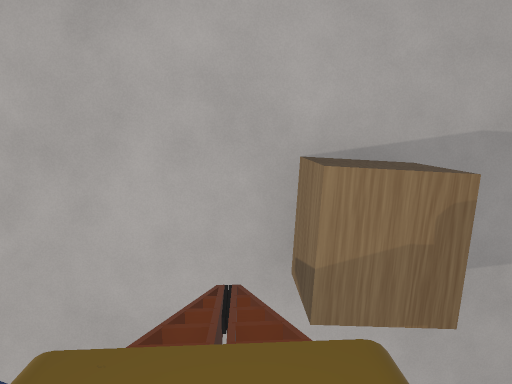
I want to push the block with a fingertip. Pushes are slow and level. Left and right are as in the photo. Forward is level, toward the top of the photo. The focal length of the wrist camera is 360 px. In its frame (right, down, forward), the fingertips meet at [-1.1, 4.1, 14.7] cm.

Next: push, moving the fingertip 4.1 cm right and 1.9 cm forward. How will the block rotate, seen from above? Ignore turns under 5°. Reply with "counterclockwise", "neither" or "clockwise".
neither

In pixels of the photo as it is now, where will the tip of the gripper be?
[330, 244]
